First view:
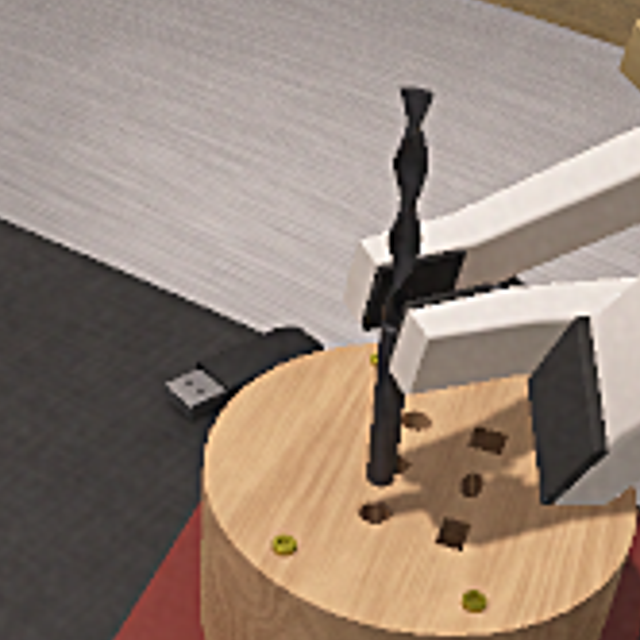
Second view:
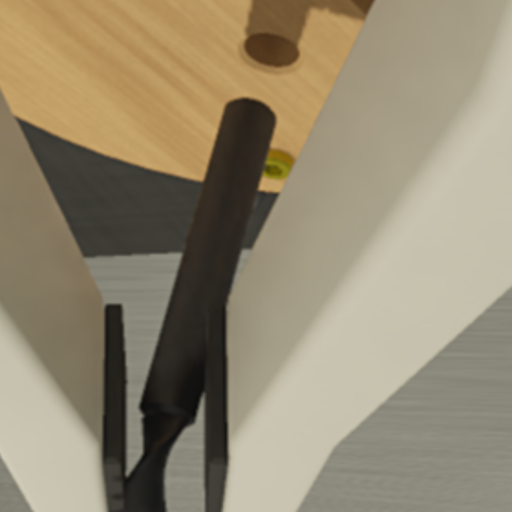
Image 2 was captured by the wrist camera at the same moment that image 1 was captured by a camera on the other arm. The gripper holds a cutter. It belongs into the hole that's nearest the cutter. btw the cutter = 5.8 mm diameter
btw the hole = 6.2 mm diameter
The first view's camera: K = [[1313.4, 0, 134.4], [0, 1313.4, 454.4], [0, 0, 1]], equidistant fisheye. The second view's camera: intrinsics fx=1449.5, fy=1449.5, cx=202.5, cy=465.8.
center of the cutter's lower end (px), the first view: [380, 479]
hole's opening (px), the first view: [374, 511]
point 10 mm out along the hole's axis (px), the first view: [380, 473]
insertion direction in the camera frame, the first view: [0.01, 0.76, 0.65]
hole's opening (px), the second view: [270, 54]
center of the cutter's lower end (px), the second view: [251, 110]
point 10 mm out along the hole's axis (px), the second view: [252, 133]
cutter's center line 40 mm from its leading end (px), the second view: [155, 455]
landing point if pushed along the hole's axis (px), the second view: [265, 49]
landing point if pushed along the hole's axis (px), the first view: [376, 508]
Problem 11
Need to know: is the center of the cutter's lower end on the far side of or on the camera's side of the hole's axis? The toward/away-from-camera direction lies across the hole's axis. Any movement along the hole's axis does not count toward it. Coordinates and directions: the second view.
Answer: camera's side
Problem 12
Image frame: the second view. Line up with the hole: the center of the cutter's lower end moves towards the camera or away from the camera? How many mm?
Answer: away, 0.6 mm
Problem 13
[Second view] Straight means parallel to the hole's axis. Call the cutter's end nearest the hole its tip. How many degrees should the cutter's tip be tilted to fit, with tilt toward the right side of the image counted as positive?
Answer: -2°
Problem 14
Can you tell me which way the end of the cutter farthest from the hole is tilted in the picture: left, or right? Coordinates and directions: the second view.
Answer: Left
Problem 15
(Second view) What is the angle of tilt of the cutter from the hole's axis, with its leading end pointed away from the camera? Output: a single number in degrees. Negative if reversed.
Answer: 0
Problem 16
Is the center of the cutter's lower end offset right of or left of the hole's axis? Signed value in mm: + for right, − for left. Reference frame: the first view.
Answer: 0.2
